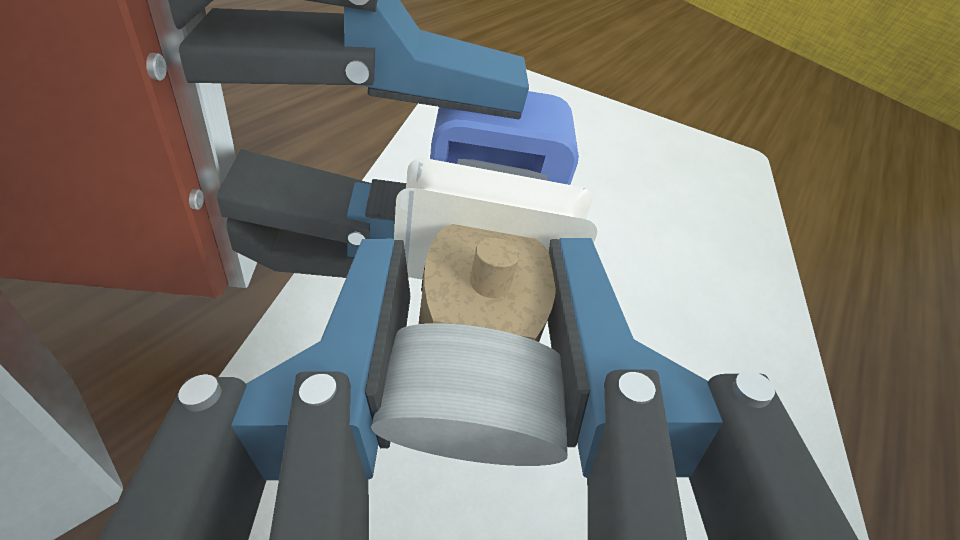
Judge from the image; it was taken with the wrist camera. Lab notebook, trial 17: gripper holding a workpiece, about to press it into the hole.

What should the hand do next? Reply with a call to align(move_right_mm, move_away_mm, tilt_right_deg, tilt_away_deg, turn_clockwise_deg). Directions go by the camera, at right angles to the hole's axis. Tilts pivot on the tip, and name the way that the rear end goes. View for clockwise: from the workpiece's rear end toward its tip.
align(-1.7, 0.7, 2, 5, -1)

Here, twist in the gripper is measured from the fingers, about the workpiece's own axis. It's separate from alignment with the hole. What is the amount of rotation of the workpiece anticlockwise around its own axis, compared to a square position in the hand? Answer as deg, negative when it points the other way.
-9

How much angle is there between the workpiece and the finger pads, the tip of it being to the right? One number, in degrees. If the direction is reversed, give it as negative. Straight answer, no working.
5

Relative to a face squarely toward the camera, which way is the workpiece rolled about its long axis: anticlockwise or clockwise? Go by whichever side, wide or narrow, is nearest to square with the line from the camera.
Clockwise
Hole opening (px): [489, 187]
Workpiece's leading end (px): [496, 188]
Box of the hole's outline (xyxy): [439, 140, 545, 227]
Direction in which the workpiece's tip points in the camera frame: [0.08, -0.66, 0.75]
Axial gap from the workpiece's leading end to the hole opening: 1 mm
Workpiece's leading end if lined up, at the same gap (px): [489, 189]
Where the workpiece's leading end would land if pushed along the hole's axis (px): [496, 185]
